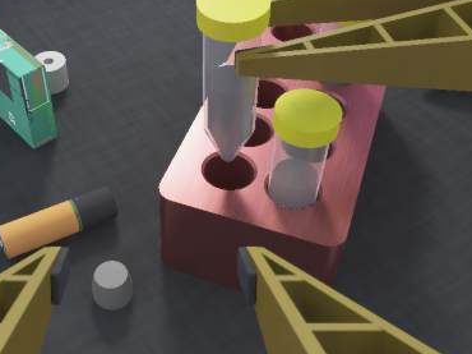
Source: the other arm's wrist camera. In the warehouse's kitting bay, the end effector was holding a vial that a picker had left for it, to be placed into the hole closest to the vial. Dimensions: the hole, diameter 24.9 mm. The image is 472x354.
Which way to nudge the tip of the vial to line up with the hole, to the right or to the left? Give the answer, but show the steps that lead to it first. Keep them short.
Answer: Tip at (227, 157), hole at (229, 169)
Gap along the axis ≈ 8.9 mm
Pushed straight in, it lands at (226, 170)
Its miss has a component of 2.3 px to the left
Scale that way ≈ 2.04 px/mm
Offset = 2.3 / 2.04 = 1.1 mm
Answer: Right

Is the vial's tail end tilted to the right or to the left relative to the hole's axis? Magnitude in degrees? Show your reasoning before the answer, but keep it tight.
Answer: Tip at (227, 157)
50 mm back along its center line: (230, 76)
If it were straight, that would be at (235, 74)
The difference has a component of 4.0 px to the left
At about 2.35 px/mm, that's 4.0 / 2.35 = 1.7 mm
Its tail end leans asin(1.7 / 50) = 2° that way, so its tip points to the right
Answer: Left, 2°

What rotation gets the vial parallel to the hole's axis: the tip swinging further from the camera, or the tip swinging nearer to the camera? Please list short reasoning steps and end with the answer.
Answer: Tip at (227, 157)
50 mm back along its center line: (230, 76)
If it were straight, that would be at (235, 74)
The difference has a component of 2.7 px nearer to the camera
At about 1.45 px/mm, that's 2.7 / 1.45 = 1.9 mm
Its tail end leans asin(1.9 / 50) = 2° that way, so its tip points further from the camera
Answer: Nearer

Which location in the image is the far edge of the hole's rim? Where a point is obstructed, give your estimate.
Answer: (230, 152)

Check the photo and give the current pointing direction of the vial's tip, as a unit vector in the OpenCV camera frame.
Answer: [0.06, 0.67, 0.74]

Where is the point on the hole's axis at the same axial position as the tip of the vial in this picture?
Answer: (230, 156)

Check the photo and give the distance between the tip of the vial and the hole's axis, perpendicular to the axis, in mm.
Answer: 1.2 mm
